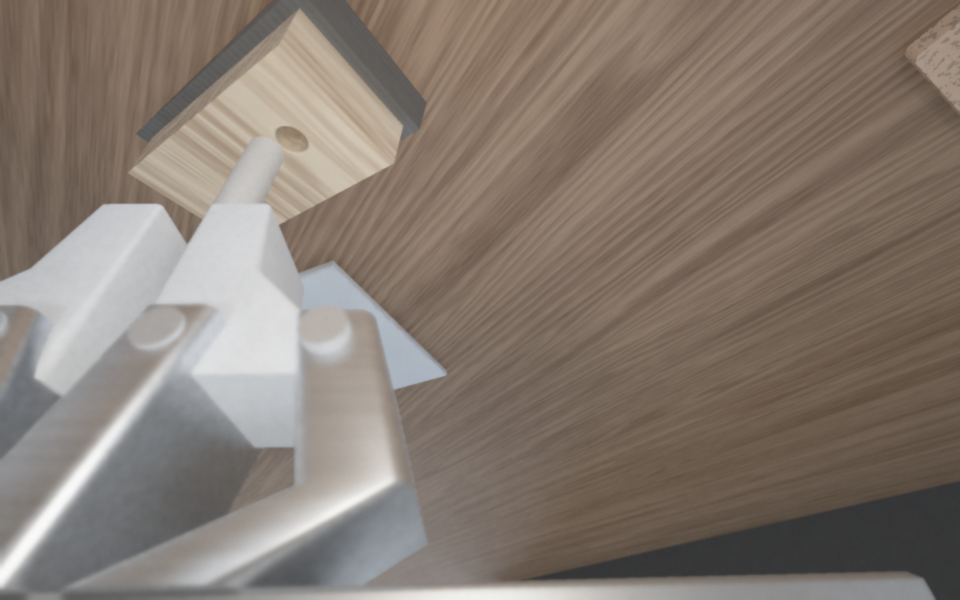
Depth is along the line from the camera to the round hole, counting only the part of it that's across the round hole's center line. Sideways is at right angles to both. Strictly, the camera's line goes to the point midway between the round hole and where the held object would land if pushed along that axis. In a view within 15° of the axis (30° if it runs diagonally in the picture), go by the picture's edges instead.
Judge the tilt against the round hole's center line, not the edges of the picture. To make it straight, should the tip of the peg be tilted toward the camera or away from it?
The tip should be tilted 10° toward the camera.
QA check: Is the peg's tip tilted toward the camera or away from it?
The tip is tilted 10° away from the camera.
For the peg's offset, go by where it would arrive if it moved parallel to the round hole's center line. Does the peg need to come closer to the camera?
No.
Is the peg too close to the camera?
Yes.
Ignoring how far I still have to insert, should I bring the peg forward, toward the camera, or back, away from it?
I should bring it back.
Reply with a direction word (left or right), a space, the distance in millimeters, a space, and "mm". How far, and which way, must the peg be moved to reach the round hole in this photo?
right 3.0 mm
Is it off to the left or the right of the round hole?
left
